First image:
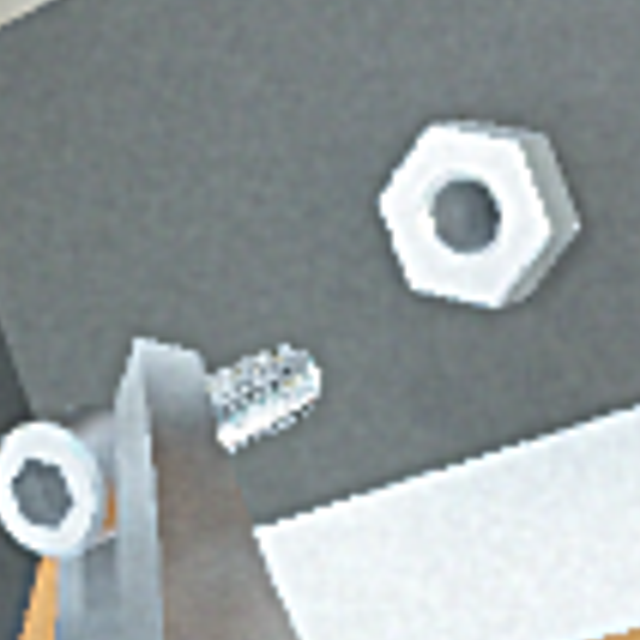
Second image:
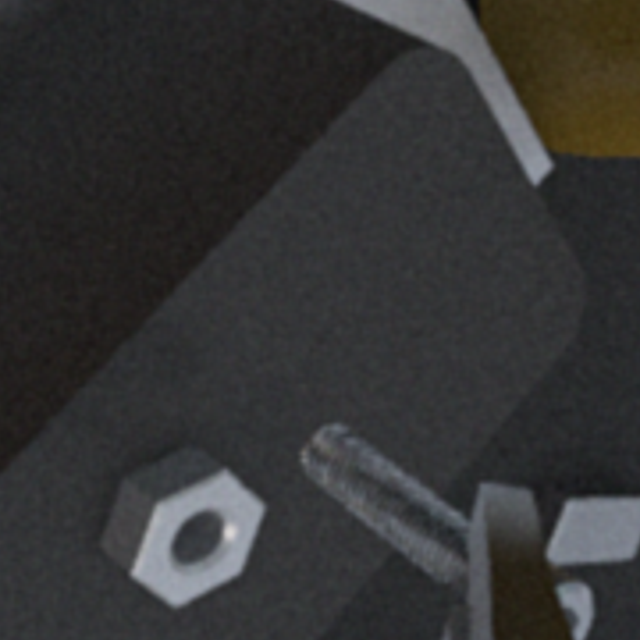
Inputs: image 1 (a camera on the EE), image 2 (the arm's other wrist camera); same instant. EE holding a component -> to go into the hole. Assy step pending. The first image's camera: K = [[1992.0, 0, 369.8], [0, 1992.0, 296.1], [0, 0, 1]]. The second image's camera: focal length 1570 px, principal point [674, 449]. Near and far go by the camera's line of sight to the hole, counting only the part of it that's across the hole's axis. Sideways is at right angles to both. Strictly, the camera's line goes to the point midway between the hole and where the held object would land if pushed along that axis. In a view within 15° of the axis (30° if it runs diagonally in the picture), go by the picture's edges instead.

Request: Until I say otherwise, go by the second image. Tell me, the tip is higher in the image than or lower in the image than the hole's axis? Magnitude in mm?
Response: 14.6 mm higher
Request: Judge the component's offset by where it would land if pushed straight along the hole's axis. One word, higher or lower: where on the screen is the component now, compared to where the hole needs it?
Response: higher
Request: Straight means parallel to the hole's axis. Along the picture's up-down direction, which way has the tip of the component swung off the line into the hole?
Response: Upward
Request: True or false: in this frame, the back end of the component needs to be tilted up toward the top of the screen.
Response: True
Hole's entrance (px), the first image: [460, 217]
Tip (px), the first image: [289, 381]
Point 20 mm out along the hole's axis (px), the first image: [338, 253]
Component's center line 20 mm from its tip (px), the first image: [157, 441]
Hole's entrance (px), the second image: [202, 541]
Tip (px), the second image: [326, 450]
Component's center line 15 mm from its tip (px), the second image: [419, 524]
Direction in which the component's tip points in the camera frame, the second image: [-0.70, -0.46, 0.54]
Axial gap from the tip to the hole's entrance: 11.2 mm
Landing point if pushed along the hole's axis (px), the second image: [257, 401]
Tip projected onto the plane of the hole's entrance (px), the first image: [358, 355]
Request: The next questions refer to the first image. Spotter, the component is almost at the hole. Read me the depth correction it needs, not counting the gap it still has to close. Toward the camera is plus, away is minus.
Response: +13.8 mm
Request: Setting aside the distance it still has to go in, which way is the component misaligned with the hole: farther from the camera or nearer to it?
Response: Farther
